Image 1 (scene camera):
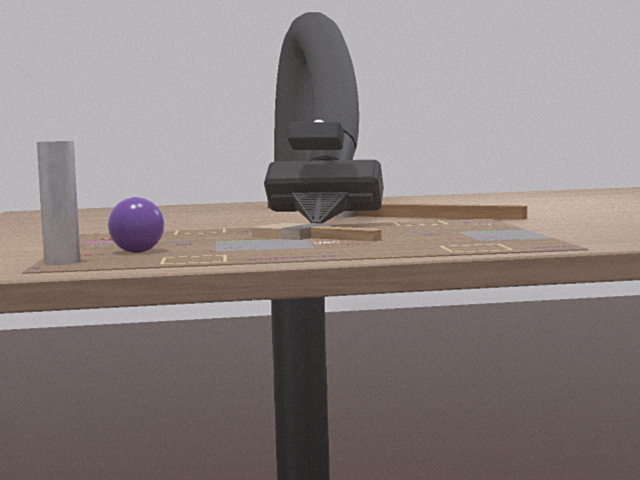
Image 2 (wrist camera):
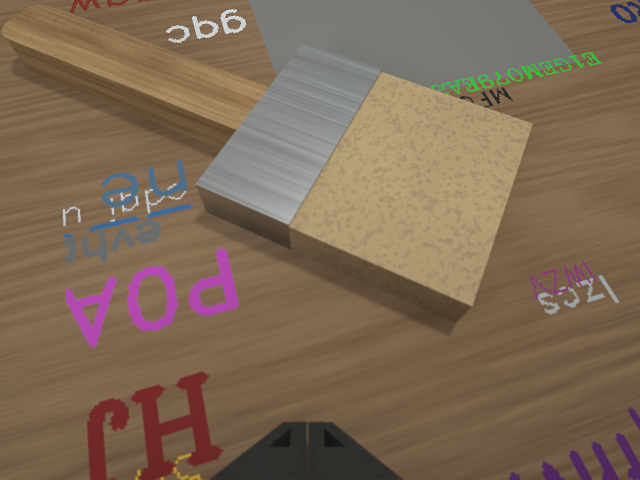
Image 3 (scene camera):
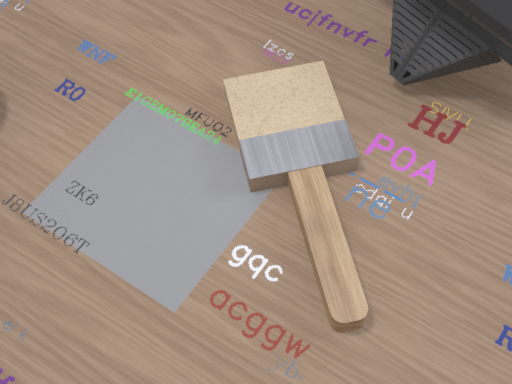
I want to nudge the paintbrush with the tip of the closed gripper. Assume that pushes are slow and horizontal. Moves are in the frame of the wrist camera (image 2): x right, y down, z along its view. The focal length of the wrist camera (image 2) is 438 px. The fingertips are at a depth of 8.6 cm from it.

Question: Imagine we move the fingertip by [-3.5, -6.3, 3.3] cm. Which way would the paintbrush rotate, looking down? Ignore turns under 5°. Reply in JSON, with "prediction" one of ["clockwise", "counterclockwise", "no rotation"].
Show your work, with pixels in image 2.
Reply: The push goes from [307, 430] to [183, 146].
In image 2, it goes mostly up.
The center of mass is at [285, 134]. Projected to the push's height, it's at [285, 128].
The push's line passes left of the center of mass.
Pushing up, left of the center of mass, turns it clockwise.
Answer: {"prediction": "clockwise"}

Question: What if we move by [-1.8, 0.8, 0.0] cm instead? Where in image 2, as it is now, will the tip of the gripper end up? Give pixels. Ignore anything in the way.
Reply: [217, 471]

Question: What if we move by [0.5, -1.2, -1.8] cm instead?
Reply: [335, 404]
